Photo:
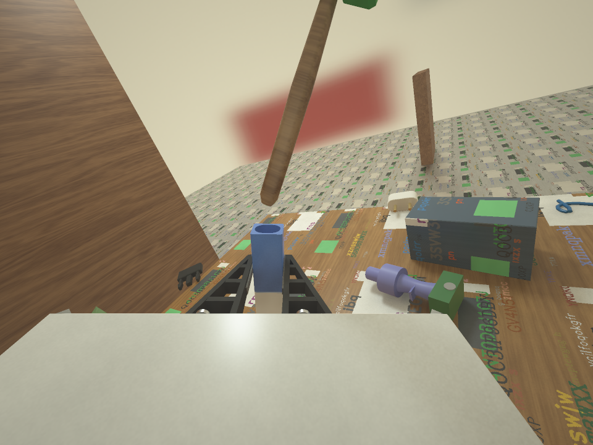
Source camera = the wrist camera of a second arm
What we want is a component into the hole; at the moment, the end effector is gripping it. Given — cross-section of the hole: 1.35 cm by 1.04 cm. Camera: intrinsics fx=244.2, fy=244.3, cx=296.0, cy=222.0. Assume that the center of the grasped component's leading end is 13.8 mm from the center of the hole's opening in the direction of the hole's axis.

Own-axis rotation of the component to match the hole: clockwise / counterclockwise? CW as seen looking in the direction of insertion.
Counterclockwise
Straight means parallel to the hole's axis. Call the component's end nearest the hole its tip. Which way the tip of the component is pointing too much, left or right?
It points too much to the left.
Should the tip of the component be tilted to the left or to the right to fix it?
The tip should be tilted to the right.
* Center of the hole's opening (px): (267, 228)
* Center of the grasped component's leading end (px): (266, 203)
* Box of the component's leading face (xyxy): [261, 201, 271, 206]
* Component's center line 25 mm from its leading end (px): (281, 155)
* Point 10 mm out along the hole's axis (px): (266, 210)
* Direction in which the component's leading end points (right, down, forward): [-0.32, 0.87, 0.39]
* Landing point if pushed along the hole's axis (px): (267, 228)
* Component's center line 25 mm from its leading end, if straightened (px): (264, 152)
